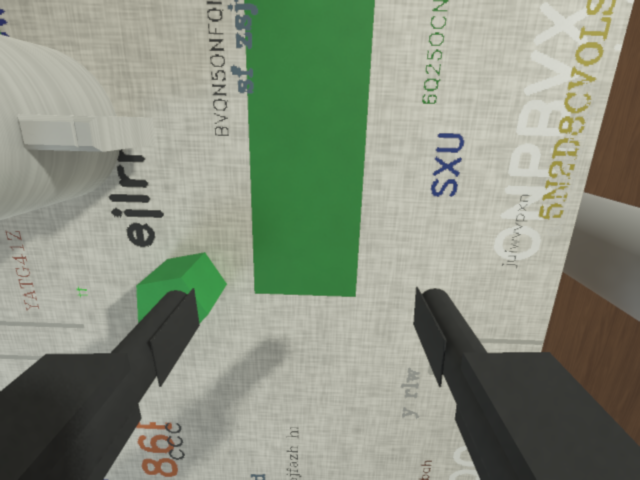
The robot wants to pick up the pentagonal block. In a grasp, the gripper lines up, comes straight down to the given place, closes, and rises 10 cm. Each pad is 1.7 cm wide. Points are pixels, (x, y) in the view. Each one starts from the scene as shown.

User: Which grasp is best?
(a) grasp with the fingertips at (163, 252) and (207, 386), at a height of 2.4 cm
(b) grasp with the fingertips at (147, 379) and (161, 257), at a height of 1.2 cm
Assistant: (a)
